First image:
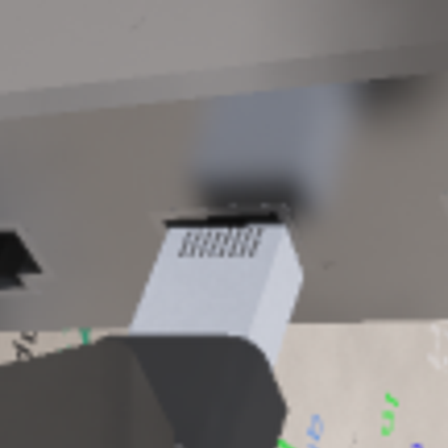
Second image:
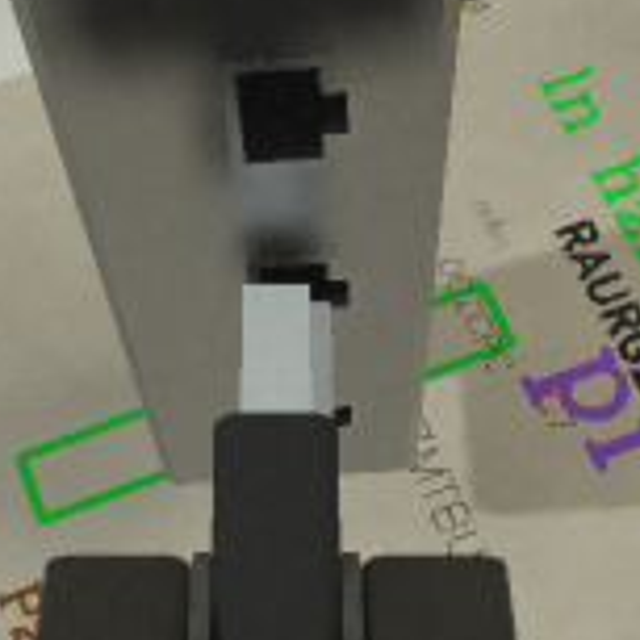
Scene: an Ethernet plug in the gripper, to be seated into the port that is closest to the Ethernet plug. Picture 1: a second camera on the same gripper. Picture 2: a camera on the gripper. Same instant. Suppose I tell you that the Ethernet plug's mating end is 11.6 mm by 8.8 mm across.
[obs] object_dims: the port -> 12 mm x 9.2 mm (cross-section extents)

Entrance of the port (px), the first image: [230, 240]
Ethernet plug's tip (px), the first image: [237, 250]
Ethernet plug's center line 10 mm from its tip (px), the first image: [207, 331]
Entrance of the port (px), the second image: [295, 296]
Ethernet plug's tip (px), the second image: [276, 313]
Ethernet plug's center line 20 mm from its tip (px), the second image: [276, 494]
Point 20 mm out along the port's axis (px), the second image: [304, 472]
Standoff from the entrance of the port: 3.2 mm
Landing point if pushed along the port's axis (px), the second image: [274, 285]
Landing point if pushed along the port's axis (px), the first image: [245, 224]
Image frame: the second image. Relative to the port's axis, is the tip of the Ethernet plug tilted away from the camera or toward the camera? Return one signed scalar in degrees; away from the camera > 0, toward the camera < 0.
0
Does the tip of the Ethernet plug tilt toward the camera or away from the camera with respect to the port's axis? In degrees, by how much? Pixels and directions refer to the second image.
0 deg
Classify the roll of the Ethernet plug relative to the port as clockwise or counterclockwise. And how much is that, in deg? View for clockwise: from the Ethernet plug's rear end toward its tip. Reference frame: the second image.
3 deg clockwise
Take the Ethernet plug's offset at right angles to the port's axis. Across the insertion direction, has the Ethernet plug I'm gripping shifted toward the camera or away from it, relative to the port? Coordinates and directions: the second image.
It has shifted toward the camera.
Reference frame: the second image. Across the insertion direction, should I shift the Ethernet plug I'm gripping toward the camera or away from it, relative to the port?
I should shift it away from the camera.
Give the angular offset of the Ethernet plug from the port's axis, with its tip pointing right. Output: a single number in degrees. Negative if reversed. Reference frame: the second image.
+2
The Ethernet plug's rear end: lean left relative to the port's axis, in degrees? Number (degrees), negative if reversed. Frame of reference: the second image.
+2
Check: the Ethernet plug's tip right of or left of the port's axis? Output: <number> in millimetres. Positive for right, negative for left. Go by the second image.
-2.1
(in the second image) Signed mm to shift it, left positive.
-2.1 mm
